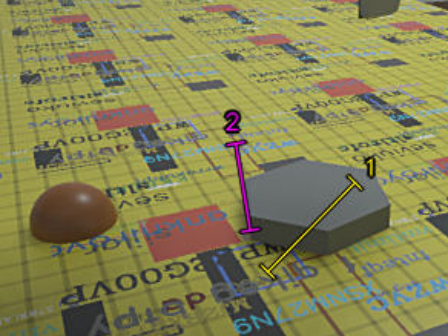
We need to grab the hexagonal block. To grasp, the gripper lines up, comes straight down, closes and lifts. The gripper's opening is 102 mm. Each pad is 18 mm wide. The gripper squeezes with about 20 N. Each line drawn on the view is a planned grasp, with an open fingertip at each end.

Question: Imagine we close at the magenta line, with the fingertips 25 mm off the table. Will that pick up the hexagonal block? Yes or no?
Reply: No
